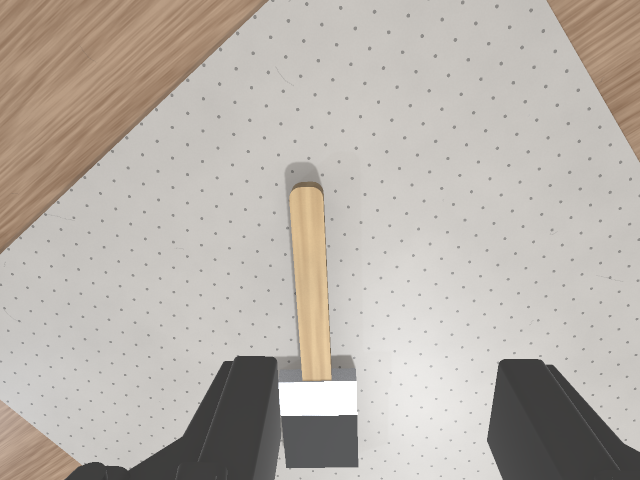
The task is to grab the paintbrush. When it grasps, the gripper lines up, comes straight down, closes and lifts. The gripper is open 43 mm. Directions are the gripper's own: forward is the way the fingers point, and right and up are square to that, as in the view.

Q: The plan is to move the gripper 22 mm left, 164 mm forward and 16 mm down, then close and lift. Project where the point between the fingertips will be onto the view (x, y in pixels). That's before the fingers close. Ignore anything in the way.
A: (313, 221)

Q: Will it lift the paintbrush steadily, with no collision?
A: Yes
